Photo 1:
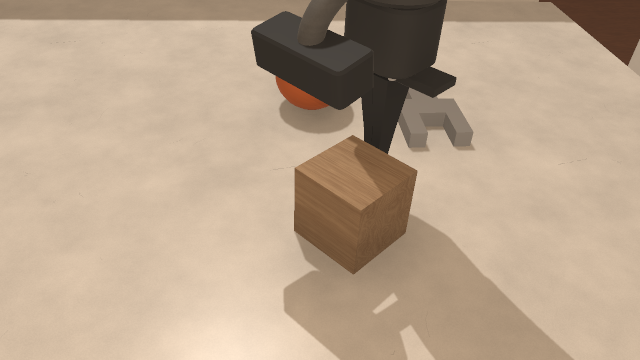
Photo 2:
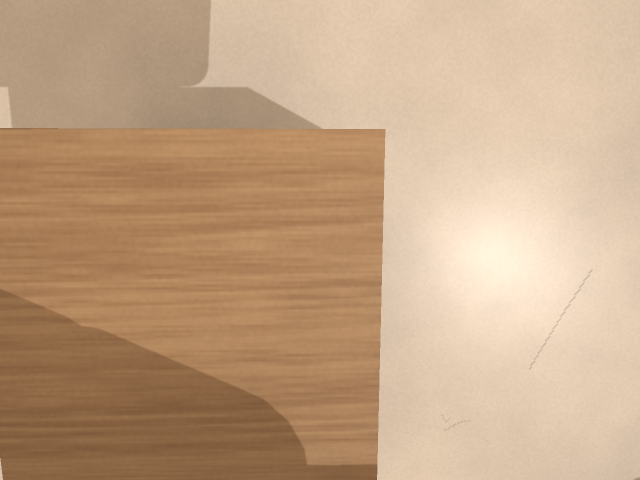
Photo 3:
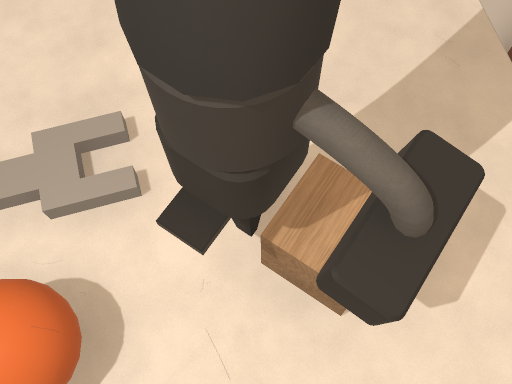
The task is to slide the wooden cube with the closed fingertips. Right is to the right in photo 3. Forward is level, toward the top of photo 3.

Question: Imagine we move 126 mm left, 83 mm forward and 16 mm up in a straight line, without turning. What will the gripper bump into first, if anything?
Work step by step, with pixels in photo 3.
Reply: Path of the gripper's tip: (247, 229) to (44, 94)
Height above the table: 11 mm to 26 mm
Nothing is in the way.
Answer: Nothing
